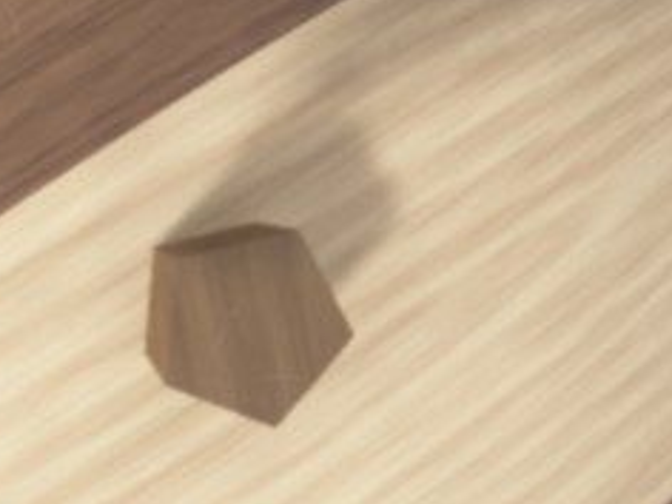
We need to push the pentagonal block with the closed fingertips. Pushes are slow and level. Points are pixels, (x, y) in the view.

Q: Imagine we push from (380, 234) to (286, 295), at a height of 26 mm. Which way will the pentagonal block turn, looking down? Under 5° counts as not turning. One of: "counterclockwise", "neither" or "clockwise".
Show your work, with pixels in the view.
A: In the view, it goes mostly left.
The center of mass is at (237, 316). Projected to the push's height, it's at (245, 321).
The push's line passes through the center of mass.
Pushing left, through the center of mass, slides it with almost no turn.
Answer: neither
